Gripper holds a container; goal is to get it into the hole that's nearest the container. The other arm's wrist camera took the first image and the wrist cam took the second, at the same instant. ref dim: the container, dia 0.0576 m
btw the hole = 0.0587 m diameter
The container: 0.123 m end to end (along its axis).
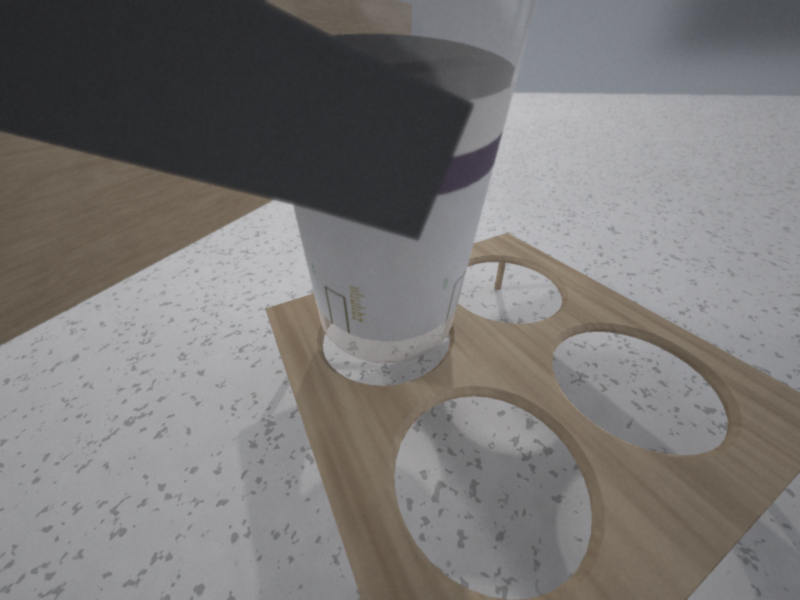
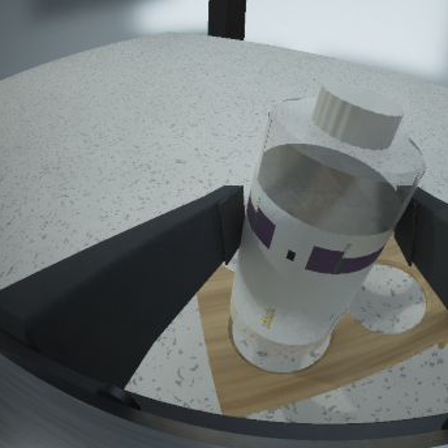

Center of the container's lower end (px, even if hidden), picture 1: (387, 308)
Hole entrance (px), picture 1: (386, 330)
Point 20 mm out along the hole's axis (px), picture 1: (383, 295)
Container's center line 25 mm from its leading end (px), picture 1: (388, 265)
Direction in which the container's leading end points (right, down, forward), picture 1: [-0.04, 0.66, 0.75]
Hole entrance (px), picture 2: (281, 325)
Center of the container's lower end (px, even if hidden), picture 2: (281, 312)
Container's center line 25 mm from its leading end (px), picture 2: (291, 286)
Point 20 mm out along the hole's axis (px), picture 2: (281, 308)
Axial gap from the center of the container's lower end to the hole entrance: 13 mm
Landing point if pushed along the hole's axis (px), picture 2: (281, 323)
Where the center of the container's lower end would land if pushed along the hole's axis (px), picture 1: (388, 330)

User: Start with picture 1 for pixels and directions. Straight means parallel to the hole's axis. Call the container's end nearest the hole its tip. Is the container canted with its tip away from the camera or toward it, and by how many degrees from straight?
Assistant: Tip away from the camera, 11.0°

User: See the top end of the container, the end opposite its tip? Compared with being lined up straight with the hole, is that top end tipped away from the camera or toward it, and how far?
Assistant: Toward the camera, 11.0 degrees.

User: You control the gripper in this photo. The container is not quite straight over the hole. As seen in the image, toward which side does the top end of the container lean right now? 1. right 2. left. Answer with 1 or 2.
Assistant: 1

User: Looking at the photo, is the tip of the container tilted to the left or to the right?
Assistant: To the left.

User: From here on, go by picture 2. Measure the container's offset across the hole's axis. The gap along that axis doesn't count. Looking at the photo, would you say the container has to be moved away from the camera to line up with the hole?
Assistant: No

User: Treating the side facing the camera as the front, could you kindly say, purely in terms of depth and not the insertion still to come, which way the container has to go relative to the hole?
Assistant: Toward the front
